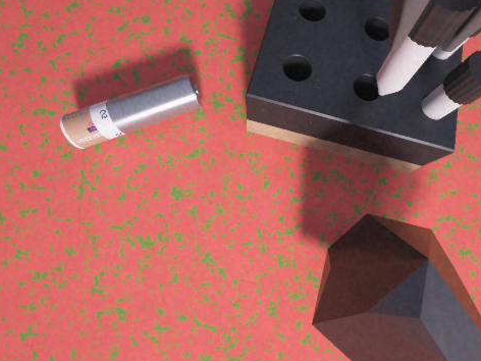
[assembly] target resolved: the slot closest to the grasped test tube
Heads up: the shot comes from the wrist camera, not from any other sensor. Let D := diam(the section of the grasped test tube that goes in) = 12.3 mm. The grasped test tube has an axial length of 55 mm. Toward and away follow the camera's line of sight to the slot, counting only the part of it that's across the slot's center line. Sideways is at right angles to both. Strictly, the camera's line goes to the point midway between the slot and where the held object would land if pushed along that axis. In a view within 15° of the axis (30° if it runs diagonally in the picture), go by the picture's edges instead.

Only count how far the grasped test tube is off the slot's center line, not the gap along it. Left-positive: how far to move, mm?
7 mm
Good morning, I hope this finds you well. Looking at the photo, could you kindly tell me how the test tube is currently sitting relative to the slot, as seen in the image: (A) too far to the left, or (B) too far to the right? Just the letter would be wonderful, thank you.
B
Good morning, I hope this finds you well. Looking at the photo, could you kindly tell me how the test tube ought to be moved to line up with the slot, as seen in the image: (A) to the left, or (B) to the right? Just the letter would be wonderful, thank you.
A
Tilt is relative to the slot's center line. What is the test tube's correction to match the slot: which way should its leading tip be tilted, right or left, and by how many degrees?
Left, 4 degrees
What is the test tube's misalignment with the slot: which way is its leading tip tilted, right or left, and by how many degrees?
Right, 4 degrees
